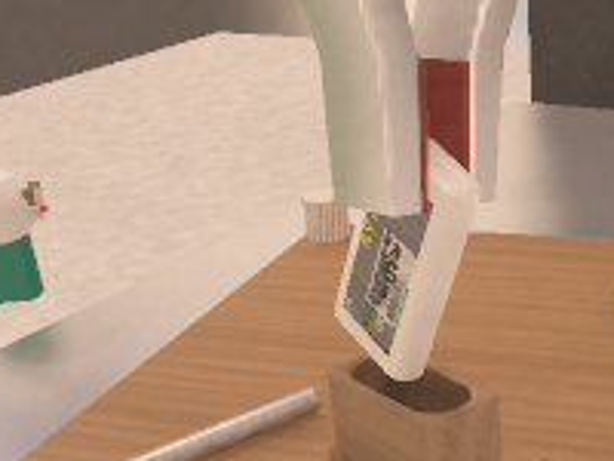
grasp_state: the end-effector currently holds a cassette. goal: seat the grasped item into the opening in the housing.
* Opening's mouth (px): (410, 382)
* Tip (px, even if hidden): (376, 344)
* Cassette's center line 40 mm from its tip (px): (422, 186)
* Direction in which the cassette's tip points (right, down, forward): [-0.27, 0.70, 0.66]
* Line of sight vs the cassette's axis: 53°
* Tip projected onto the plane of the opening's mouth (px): (379, 364)
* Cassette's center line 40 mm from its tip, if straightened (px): (355, 161)
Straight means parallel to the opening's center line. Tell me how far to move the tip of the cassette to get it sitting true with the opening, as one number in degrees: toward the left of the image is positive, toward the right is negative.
-18°
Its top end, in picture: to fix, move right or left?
left
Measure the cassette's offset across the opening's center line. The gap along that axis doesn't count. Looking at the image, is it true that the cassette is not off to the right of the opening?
Yes
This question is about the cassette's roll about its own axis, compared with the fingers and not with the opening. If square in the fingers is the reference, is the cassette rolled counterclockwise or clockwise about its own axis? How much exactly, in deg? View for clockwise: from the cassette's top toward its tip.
0°
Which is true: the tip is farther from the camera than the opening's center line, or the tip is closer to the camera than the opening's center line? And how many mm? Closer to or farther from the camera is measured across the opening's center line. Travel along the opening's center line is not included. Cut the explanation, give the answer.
Farther, 10.0 mm
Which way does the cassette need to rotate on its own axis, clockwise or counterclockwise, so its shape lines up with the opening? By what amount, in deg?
Counterclockwise, 1°
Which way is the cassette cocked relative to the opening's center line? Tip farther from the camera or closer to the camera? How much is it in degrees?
Farther, 15°
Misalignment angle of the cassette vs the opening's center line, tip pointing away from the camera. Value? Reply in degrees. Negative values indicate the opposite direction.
15
